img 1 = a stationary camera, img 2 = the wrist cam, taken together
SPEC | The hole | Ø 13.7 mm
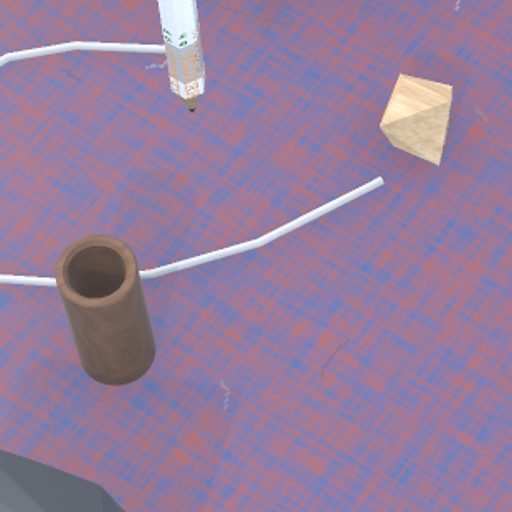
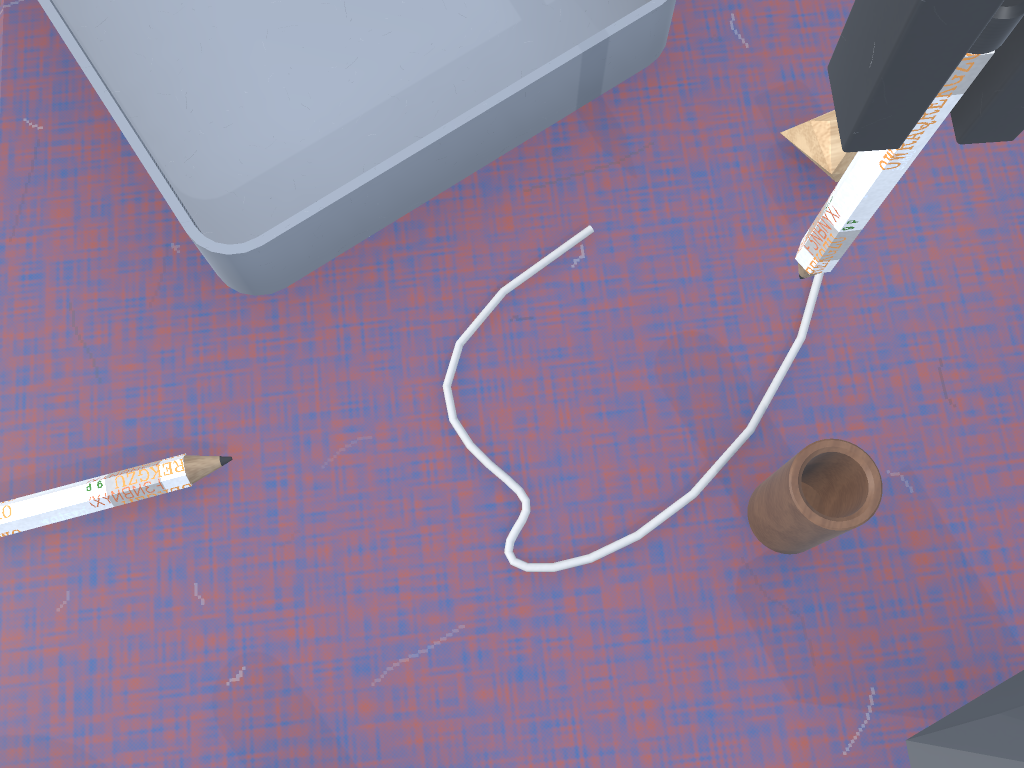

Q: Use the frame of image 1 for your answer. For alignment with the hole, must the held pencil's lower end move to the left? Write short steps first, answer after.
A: Leading end at (192, 111), hole at (96, 269)
Gap along the axis ≈ 10.4 mm
Pushed straight in, it lands at (196, 136)
Its miss has a component of 124.9 px to the right
Scale that way ≈ 4.32 px/mm
Offset = 124.9 / 4.32 = 28.9 mm
Final answer: yes

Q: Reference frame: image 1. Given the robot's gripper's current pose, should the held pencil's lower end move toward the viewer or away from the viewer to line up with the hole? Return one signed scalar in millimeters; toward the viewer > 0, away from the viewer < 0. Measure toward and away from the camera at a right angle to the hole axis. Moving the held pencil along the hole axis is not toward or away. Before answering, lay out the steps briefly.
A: Image 1: leading end at (192, 111), hole at (96, 269)
Image 2: leading end at (801, 277), hole at (836, 483)
Let g be the gap along the axis, d the offset away from image 1's camera, and s the offset to the right in image 1
s ≈ 28.9 mm
In image 1 it looks 29.6 mm out along the axis: 0.51 g + 0.86 d - 0.05 s = 29.6
In image 2 it looks 18.2 mm out along the axis: 0.34 g - 0.35 d + 0.87 s = 18.2
Solving: g = 10.4 mm, d = 29.9 mm
Final answer: 29.9

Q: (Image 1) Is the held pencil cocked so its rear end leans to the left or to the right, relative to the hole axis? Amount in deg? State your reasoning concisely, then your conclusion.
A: Leading end at (192, 111)
30 mm back along its center line: (181, 31)
If it were straight, that would be at (180, 32)
The difference has a component of 1.4 px to the right
At about 4.62 px/mm, that's 1.4 / 4.62 = 0.3 mm
Its rear end leans asin(0.3 / 30) = 1° that way, so its leading end points to the left
Final answer: right, 1°
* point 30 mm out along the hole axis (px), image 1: (77, 200)
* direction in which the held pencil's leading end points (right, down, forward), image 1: [0.02, 0.35, 0.94]
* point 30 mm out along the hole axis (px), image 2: (887, 451)
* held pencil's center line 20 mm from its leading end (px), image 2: (830, 235)
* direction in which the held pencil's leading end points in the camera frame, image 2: [0.01, 0.29, 0.96]
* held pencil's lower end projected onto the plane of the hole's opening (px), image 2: (788, 295)

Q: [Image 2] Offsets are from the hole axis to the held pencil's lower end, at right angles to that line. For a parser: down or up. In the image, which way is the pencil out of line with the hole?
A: up
